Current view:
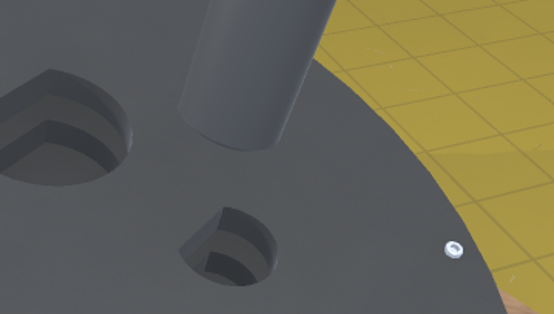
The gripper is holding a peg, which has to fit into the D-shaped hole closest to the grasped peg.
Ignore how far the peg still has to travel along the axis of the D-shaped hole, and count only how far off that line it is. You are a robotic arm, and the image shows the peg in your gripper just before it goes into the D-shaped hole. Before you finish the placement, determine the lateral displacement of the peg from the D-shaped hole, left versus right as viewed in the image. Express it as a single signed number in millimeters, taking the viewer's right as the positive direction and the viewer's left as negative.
-6.7 mm

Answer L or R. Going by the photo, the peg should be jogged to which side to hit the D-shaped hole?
R

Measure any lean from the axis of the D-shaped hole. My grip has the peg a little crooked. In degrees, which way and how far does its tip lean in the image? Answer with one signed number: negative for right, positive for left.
3°

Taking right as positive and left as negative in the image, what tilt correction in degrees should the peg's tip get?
3°

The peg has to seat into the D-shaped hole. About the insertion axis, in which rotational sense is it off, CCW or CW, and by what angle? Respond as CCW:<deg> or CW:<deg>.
CW:11

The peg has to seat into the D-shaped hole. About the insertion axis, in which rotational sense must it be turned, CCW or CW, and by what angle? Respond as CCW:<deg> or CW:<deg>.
CCW:11

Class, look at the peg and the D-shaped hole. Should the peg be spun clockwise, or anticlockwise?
anticlockwise

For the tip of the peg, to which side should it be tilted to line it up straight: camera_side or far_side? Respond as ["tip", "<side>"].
["tip", "far_side"]

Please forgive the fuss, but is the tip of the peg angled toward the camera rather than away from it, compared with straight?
Yes

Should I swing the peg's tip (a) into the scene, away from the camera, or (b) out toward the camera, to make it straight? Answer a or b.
a

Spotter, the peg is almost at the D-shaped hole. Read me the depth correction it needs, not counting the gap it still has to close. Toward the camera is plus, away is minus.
+2.7 mm

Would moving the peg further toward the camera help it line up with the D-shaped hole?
Yes
